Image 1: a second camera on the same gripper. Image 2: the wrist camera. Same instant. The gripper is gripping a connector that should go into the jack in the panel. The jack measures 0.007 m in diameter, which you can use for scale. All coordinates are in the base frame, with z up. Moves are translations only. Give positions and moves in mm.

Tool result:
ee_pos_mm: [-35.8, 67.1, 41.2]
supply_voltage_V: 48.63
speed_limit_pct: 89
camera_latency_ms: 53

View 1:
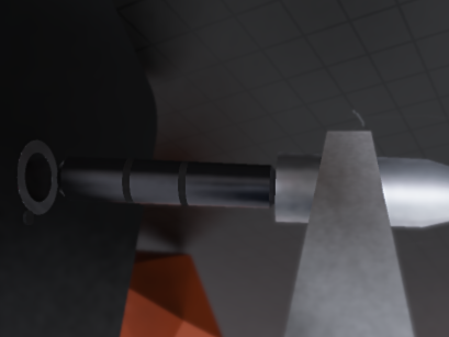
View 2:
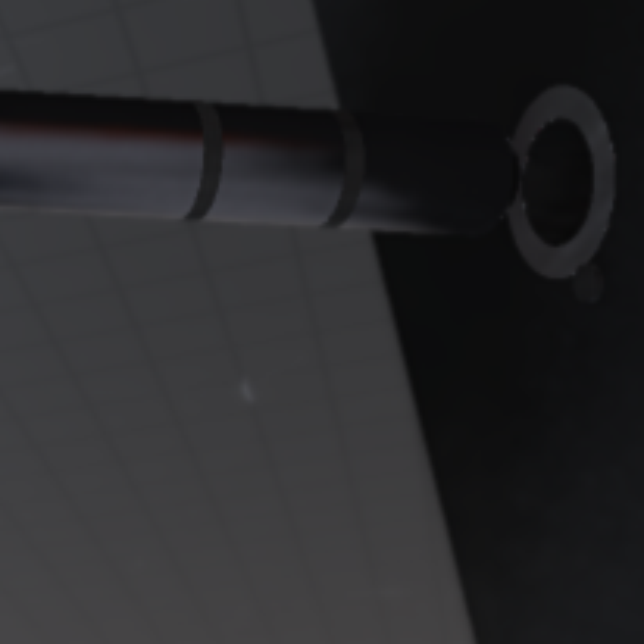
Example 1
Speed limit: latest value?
89%
